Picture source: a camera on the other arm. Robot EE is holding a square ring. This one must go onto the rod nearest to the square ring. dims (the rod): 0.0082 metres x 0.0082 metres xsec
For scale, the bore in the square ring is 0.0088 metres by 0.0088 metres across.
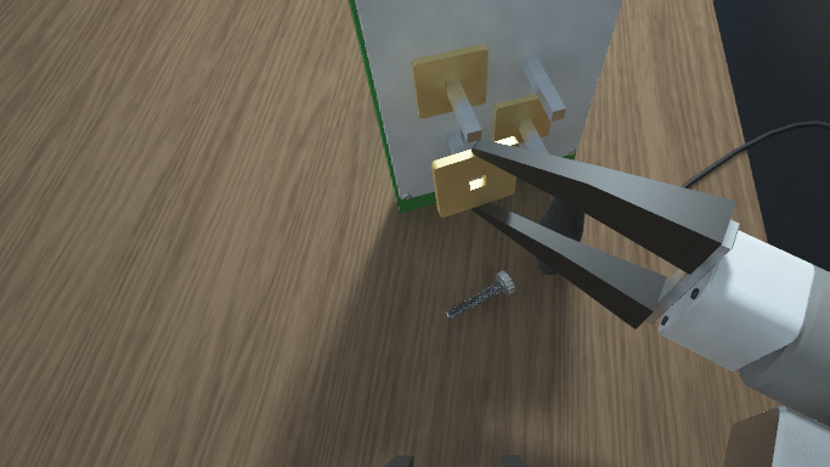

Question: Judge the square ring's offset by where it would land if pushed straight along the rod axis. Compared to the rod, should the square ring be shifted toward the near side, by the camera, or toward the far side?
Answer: Toward the far side, 8 mm.
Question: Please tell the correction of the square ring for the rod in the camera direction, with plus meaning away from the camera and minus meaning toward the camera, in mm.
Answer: +8 mm
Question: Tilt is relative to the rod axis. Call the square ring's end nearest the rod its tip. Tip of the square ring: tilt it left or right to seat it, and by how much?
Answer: Right by 3.1°
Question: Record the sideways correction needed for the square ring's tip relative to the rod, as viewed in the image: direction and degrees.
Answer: Right, 3.1°
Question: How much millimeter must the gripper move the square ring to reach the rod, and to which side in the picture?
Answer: 8 mm to the right
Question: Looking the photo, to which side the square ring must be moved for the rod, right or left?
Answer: Right
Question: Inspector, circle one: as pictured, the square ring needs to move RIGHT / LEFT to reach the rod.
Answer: Right
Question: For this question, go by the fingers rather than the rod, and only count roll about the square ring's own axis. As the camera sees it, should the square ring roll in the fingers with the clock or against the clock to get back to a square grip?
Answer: with the clock
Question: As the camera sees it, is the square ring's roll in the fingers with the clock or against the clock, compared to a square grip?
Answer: against the clock
